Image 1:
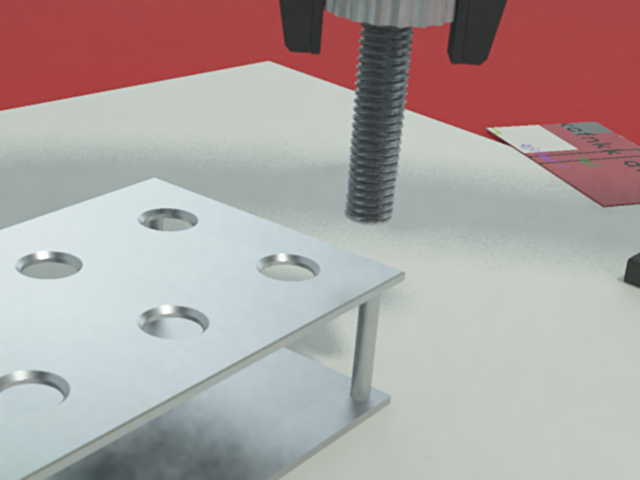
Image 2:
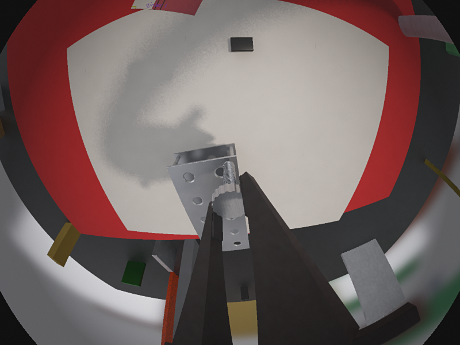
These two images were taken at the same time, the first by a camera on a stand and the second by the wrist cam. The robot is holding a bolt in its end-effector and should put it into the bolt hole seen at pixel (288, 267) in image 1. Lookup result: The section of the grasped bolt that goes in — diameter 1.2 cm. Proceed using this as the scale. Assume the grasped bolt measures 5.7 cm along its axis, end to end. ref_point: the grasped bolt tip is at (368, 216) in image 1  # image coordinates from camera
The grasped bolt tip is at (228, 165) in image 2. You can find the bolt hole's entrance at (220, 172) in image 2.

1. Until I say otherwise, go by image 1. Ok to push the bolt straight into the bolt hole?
No. Move the bolt 17.5 mm left and 5.9 mm toward the camera. Then push it straight in.

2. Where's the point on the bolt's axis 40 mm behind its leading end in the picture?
(385, 47)

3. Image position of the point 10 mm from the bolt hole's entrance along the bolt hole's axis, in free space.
(291, 227)

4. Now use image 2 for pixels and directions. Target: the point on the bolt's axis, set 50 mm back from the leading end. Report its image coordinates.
(230, 199)

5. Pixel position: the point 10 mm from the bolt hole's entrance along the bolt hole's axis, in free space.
(220, 177)

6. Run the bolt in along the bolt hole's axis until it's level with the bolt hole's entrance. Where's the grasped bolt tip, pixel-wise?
(228, 160)

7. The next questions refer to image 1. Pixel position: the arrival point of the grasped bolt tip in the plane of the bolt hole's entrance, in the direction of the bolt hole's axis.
(363, 263)

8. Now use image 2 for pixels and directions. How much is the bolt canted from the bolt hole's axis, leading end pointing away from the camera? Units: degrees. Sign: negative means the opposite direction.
0
